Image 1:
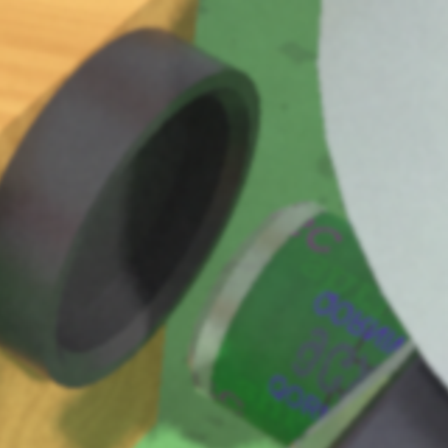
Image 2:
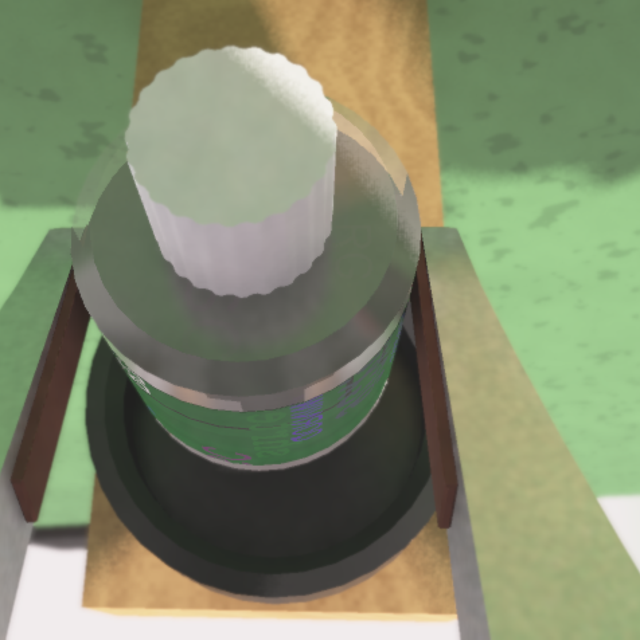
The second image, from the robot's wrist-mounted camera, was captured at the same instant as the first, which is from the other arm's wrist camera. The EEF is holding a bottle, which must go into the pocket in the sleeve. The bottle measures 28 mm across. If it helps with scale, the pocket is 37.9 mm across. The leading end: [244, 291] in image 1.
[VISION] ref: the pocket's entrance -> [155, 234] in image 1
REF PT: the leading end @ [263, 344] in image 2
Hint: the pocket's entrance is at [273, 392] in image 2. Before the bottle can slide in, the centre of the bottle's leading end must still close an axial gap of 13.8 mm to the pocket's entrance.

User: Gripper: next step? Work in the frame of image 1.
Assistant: It's lined up and straight, so push it straight in.
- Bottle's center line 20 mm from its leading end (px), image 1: [375, 370]
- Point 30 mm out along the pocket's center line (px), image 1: [349, 350]
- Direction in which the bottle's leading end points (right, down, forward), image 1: [-0.78, -0.53, 0.34]
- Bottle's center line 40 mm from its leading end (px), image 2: [234, 160]
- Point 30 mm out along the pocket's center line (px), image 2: [261, 304]
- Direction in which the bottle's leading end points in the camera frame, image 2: [0.05, 0.44, 0.90]
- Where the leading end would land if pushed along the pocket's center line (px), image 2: [268, 380]
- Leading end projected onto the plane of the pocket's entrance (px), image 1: [158, 239]
